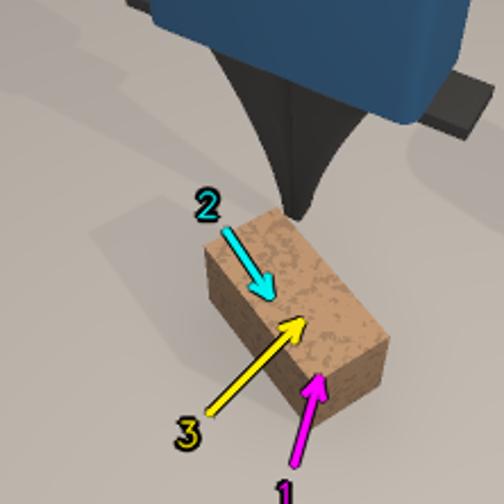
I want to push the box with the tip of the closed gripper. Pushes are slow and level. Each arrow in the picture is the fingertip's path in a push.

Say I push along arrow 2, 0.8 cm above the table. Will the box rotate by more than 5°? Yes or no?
No
